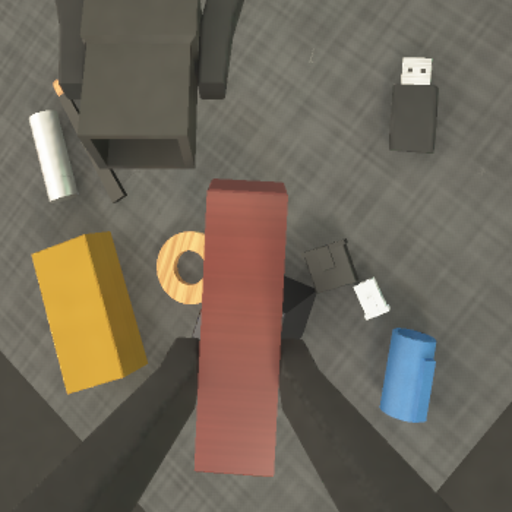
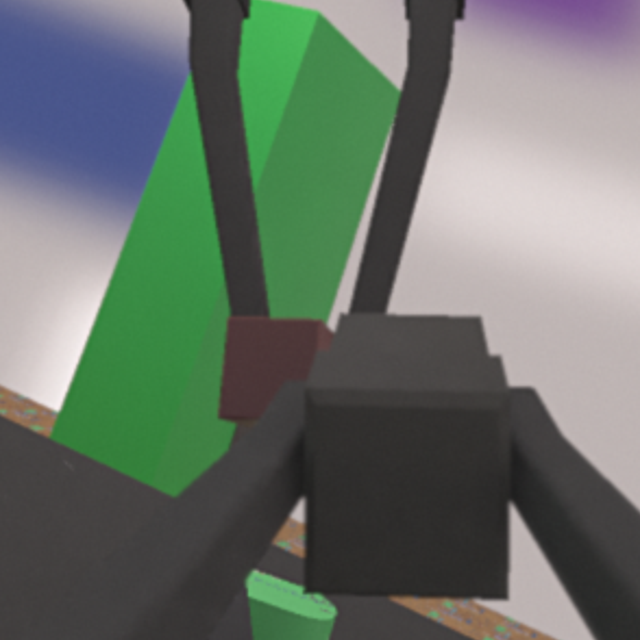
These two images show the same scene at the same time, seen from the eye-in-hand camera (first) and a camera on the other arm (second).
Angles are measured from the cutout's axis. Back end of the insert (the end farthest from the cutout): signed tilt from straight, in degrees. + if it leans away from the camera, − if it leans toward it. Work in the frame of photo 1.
25°
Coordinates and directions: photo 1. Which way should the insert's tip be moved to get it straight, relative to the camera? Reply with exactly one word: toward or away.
away
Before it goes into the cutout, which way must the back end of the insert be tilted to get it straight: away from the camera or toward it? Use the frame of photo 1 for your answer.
The back end must be tilted 25° toward the camera.
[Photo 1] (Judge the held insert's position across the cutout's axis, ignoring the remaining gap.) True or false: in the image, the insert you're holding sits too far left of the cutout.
False
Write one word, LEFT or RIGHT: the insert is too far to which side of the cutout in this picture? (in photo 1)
RIGHT
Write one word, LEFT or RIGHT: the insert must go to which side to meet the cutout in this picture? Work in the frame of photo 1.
LEFT
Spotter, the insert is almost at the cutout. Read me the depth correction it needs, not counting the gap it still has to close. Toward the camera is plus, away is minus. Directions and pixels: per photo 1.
-2.1 mm
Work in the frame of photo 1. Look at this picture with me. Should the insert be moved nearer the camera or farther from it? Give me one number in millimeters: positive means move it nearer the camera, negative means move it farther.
-2.1 mm
